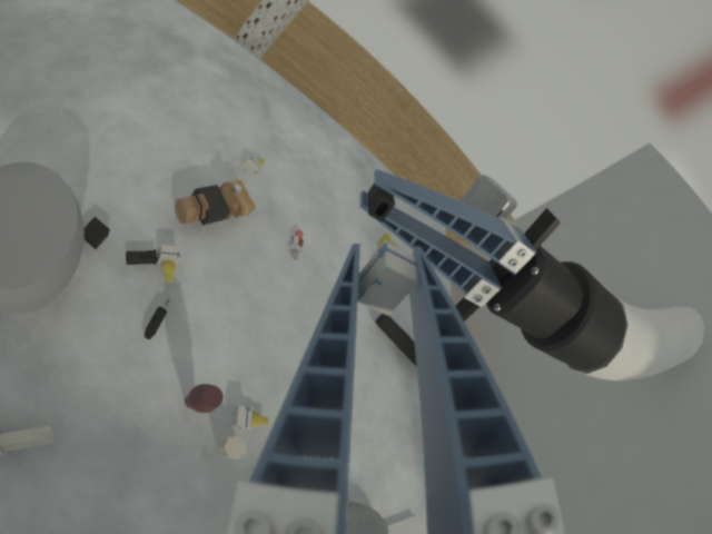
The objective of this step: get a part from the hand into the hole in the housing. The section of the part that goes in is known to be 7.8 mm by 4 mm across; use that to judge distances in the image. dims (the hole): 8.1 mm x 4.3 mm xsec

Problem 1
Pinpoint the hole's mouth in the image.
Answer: (381, 209)
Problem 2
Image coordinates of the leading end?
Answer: (384, 240)
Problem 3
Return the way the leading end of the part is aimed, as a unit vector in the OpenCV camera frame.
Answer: [0.05, -0.59, 0.80]
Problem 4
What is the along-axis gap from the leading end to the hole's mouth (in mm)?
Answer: 28.6
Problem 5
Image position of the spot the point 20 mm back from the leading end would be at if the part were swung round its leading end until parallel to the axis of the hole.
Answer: (386, 269)
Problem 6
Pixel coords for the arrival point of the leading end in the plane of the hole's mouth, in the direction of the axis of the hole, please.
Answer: (381, 209)
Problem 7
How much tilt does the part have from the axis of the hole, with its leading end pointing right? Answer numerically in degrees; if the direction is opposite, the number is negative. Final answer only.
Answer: 0
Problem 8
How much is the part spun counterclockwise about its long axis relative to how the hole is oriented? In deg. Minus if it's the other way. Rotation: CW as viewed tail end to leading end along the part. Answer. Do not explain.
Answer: 0
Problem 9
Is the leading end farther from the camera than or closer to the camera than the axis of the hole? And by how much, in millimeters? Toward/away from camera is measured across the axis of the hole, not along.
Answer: 0.1 mm farther
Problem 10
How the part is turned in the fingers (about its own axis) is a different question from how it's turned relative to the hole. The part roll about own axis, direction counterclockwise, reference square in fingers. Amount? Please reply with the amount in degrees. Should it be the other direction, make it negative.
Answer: -29
